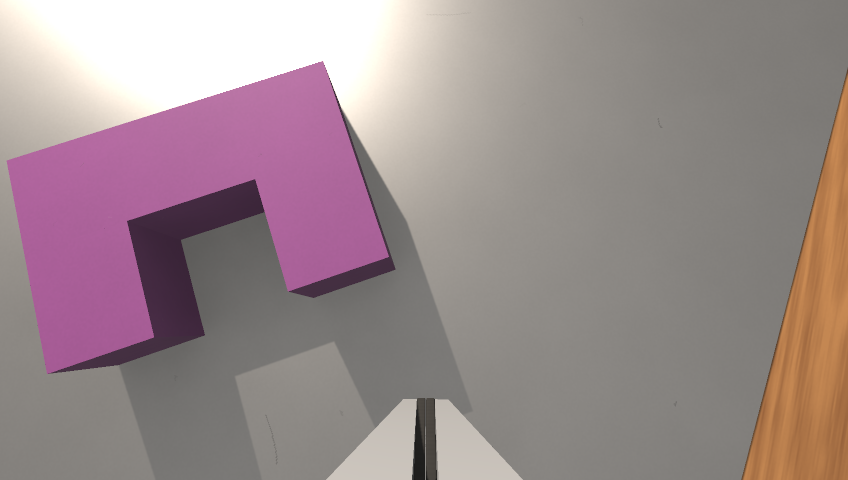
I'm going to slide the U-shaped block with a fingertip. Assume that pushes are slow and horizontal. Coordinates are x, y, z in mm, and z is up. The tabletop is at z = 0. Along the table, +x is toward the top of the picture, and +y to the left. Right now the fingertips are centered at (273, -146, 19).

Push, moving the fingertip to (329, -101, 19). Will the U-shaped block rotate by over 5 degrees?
Yes
